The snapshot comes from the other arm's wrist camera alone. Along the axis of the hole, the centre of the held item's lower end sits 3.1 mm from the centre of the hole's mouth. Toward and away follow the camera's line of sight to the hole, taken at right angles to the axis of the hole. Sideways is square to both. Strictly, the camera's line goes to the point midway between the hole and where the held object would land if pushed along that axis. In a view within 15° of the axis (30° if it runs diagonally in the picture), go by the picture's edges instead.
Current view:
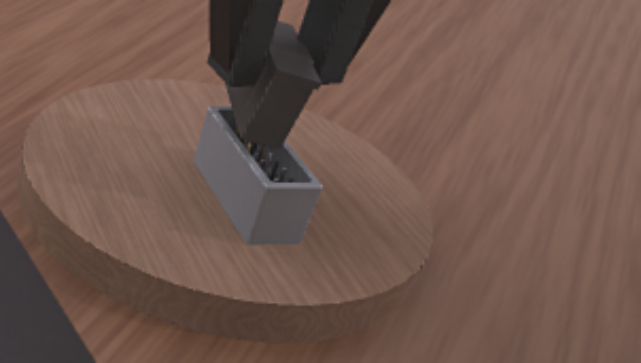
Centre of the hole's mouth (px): (261, 143)
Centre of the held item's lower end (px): (249, 113)
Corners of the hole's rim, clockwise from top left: (216, 109), (253, 109), (313, 182), (271, 182)
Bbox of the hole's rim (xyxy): [216, 109, 313, 182]
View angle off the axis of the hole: 62°
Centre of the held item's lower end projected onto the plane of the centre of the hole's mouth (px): (246, 122)
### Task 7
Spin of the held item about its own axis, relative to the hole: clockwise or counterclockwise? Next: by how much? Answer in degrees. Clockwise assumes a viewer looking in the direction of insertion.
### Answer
15° clockwise
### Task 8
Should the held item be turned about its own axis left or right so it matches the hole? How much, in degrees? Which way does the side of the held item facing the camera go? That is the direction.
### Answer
15° right
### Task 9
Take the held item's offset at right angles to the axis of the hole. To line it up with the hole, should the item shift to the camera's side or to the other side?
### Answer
the camera's side
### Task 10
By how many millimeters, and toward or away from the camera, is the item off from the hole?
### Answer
9.4 mm away from the camera.
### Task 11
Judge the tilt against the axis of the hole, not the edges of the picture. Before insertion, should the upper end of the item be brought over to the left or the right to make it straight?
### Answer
left
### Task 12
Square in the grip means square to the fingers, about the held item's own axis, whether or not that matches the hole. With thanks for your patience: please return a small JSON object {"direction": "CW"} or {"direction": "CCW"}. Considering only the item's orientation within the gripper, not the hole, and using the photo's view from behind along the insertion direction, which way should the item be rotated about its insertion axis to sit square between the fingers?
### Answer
{"direction": "CCW"}
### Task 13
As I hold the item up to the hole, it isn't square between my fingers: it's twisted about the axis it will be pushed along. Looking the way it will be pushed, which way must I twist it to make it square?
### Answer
Counterclockwise
